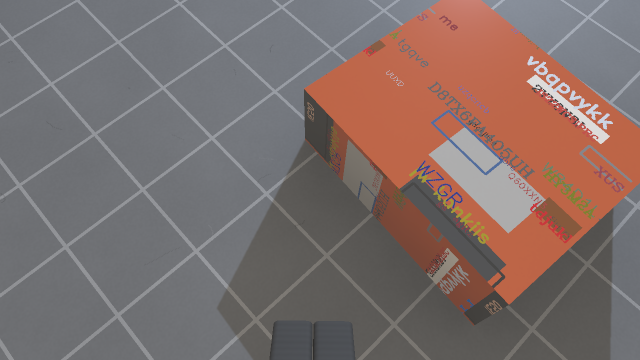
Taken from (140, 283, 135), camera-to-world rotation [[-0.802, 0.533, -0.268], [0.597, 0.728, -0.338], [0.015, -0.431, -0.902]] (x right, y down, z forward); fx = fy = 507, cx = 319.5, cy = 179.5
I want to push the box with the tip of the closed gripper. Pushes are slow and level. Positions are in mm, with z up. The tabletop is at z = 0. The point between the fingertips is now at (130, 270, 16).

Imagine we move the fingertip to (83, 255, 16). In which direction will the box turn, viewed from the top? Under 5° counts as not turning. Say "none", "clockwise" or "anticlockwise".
none
